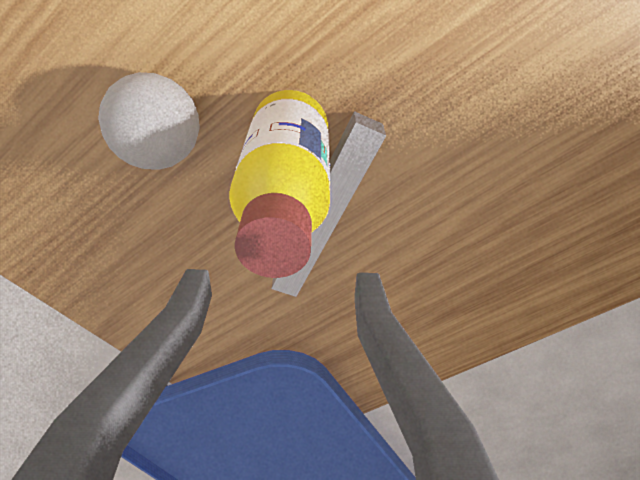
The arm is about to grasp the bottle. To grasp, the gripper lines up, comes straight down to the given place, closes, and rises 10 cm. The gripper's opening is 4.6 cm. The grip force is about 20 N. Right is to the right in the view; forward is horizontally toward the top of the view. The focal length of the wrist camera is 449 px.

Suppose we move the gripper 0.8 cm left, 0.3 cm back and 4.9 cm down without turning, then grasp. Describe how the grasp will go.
It's held firmly, and lifts cleanly.
